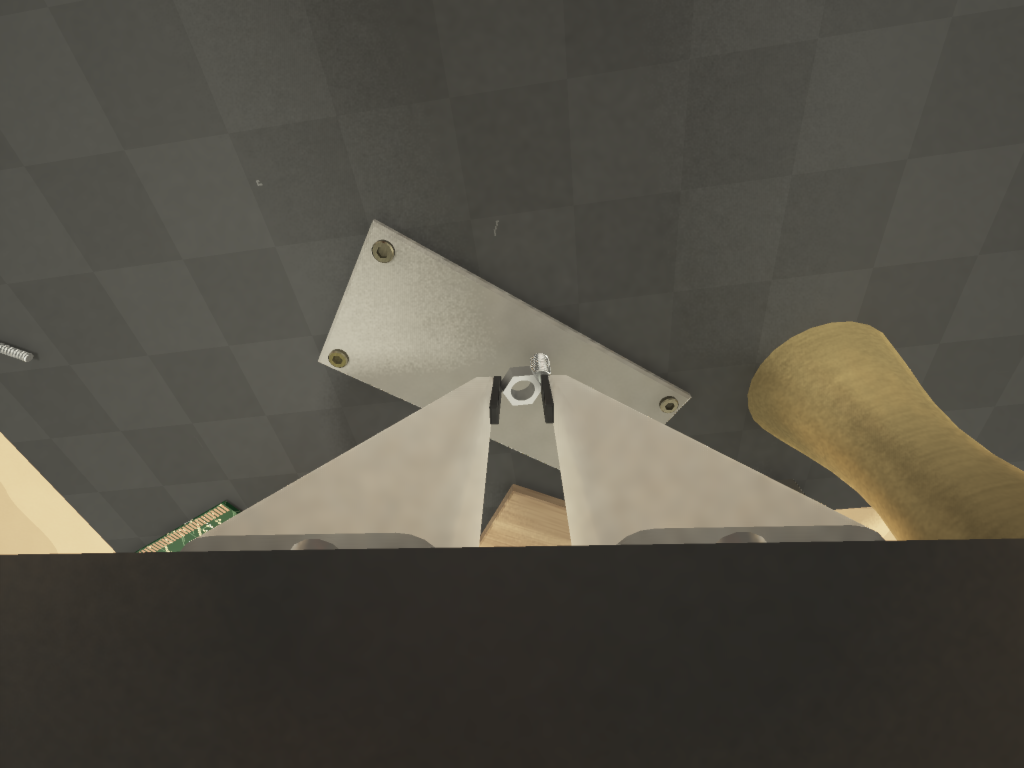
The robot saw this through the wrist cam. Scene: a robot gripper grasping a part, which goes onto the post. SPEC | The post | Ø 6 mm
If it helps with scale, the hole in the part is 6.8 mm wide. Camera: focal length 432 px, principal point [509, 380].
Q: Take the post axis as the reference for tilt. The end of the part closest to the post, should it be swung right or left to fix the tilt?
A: It should be swung right.

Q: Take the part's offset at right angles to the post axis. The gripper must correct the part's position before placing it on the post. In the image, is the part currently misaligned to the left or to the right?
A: To the left

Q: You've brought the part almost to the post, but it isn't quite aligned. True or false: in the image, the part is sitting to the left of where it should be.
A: True

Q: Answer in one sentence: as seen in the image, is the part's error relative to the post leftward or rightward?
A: Its error is leftward.
